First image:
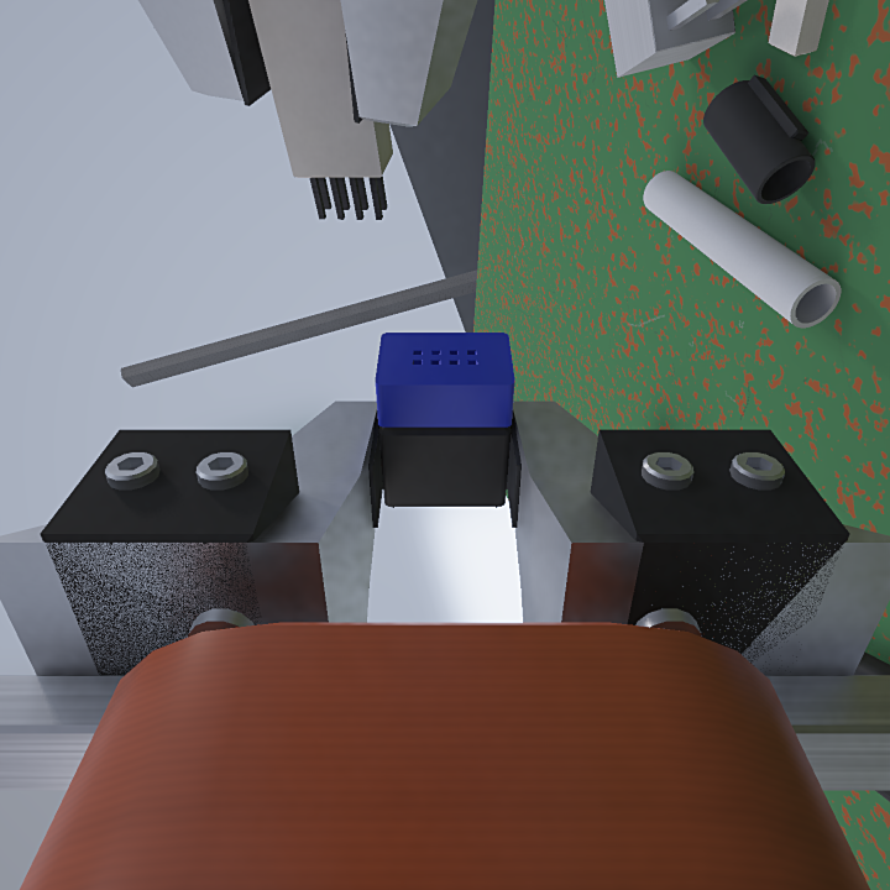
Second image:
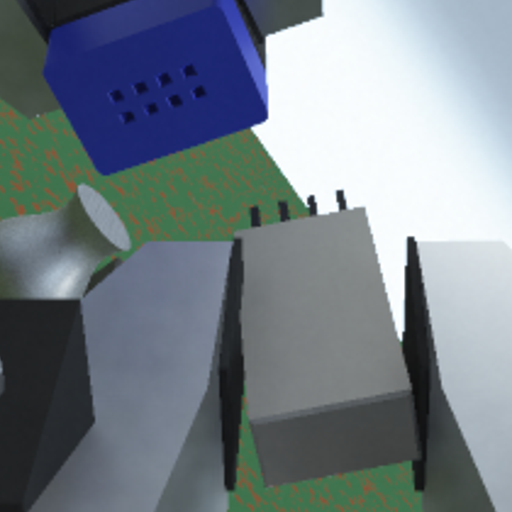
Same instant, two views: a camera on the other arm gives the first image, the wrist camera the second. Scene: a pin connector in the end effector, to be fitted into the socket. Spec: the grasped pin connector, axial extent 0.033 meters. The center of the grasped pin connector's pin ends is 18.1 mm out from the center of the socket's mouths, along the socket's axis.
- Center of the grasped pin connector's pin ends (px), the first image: (353, 213)
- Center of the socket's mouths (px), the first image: (444, 357)
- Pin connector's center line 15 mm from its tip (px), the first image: (329, 91)
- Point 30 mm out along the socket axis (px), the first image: (444, 128)
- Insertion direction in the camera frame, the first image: [0.00, 0.77, 0.64]
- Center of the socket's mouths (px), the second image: (157, 94)
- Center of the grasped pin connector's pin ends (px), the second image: (299, 214)
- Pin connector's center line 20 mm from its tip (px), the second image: (319, 336)
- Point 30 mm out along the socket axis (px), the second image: (142, 289)
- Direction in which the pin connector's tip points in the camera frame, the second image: [-0.07, -0.56, 0.83]
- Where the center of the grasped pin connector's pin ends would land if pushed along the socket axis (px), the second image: (292, 105)
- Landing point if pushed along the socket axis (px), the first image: (364, 335)

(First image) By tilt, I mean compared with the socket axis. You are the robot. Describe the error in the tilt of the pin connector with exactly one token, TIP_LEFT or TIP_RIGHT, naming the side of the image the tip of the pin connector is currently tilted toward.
TIP_RIGHT

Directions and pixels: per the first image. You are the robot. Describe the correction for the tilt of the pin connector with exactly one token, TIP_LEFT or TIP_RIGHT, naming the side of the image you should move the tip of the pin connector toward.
TIP_LEFT

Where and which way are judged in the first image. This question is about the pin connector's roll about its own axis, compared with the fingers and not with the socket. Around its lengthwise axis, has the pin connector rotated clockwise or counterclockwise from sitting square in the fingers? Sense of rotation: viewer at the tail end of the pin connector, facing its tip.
Counterclockwise

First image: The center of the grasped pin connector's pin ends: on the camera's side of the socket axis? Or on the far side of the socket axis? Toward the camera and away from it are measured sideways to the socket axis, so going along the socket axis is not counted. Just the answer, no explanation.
Far side

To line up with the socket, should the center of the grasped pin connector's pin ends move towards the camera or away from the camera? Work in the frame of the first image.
Towards

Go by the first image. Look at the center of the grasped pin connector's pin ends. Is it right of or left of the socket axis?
Left

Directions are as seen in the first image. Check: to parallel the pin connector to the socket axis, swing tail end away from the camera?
Yes

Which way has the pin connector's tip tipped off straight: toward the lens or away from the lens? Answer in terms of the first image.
Away from the lens, by 7°.

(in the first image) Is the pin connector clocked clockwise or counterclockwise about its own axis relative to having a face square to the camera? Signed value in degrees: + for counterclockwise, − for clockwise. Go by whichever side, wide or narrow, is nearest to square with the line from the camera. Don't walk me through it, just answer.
-21

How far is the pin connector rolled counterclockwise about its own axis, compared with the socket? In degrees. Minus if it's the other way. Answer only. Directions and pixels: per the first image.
-10

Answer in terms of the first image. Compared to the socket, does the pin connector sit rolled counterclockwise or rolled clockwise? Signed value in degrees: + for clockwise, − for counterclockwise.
10

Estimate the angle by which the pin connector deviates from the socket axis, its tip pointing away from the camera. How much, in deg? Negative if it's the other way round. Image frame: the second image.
9

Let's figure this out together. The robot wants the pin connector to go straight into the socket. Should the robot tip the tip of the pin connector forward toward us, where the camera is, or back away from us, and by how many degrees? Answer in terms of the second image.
Forward toward us, 9 degrees.
